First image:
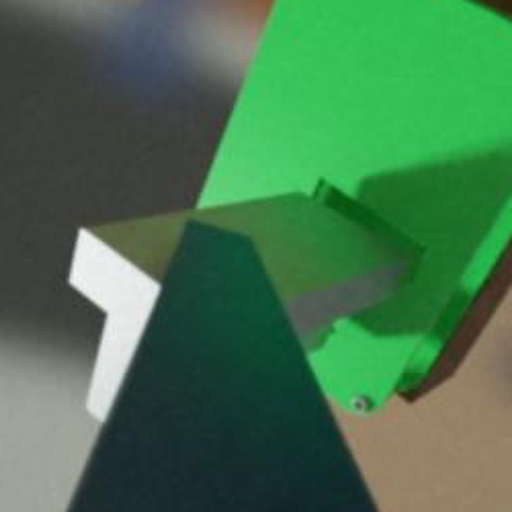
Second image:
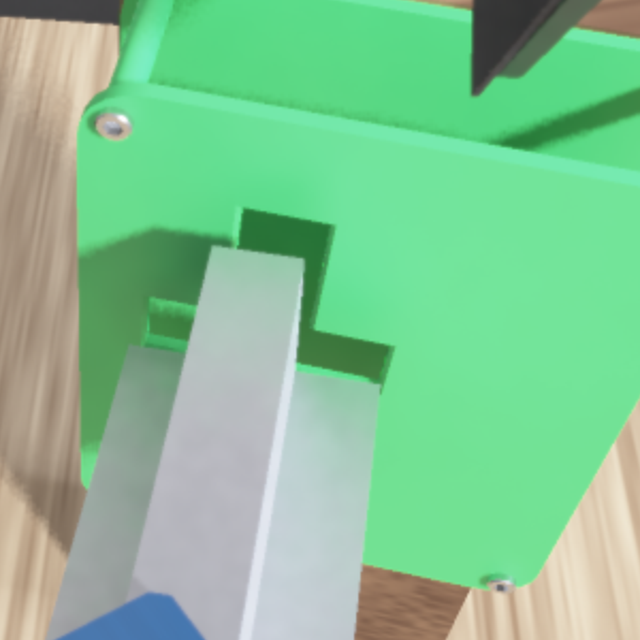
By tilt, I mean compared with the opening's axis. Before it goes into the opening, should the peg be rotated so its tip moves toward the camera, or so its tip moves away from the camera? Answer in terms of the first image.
It should be rotated so its tip moves away from the camera.
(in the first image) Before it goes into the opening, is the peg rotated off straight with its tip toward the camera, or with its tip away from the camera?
It's rotated with its tip toward the camera.
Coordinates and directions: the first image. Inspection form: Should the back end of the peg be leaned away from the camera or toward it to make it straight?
The back end should be leaned 1.7° toward the camera.
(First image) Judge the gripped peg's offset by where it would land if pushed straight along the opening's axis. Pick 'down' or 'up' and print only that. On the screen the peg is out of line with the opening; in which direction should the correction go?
up
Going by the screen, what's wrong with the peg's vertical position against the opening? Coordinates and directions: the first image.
It's low
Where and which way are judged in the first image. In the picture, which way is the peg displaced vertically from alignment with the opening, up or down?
Down
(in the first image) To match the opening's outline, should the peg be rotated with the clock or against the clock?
with
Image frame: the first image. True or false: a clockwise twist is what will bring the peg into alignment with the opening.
True
